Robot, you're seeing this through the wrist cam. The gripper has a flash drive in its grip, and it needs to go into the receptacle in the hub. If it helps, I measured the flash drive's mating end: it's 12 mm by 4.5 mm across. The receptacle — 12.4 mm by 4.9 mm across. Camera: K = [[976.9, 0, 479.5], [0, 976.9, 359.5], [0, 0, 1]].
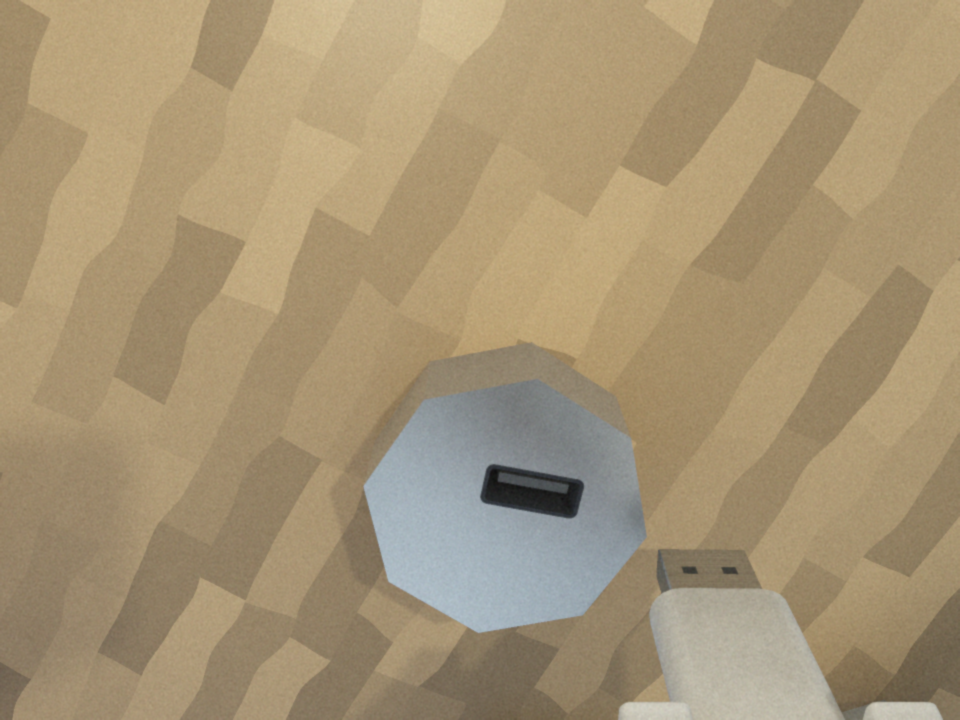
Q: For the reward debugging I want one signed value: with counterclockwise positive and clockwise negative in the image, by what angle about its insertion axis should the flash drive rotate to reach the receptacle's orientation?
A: -11°
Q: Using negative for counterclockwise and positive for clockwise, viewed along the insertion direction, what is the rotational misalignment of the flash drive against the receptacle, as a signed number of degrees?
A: -11°
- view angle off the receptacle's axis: 27°
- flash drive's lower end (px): (700, 562)
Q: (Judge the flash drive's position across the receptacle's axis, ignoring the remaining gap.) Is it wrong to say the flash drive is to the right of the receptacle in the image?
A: No
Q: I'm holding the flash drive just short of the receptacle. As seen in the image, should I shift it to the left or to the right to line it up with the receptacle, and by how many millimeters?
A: To the left, 19.6 mm
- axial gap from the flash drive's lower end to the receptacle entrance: 0.3 mm
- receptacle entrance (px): (532, 491)
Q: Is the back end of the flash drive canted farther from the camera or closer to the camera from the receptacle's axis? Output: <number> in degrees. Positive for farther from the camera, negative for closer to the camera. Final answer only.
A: -1
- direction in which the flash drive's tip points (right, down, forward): [0.02, -0.33, 0.95]
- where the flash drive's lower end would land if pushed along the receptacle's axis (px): (699, 561)
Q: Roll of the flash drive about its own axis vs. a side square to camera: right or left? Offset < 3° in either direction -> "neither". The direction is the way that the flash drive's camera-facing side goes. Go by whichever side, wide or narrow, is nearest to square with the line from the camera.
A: right
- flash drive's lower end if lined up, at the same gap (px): (532, 492)
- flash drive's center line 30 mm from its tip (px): (752, 705)
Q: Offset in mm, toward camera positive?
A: -16.9 mm
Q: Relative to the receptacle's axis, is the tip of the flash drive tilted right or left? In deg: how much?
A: right, 1°
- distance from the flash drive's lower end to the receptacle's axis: 25.9 mm
